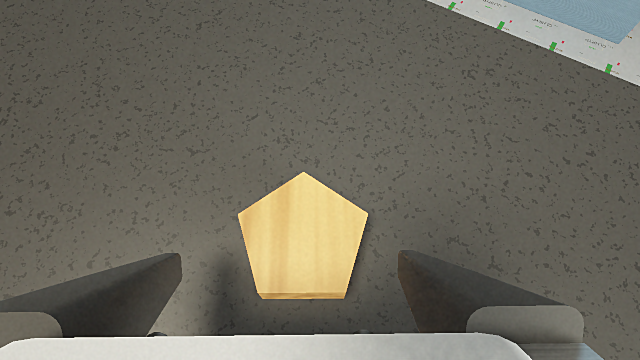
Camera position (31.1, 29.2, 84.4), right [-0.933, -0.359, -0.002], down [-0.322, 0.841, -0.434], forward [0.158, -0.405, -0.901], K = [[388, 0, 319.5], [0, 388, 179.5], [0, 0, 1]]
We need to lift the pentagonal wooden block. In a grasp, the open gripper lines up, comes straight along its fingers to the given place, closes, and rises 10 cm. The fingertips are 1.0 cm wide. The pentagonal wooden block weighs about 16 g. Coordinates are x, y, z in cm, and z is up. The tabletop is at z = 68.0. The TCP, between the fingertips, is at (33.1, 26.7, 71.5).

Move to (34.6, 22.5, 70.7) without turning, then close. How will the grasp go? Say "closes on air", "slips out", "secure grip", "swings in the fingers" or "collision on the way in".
closes on air
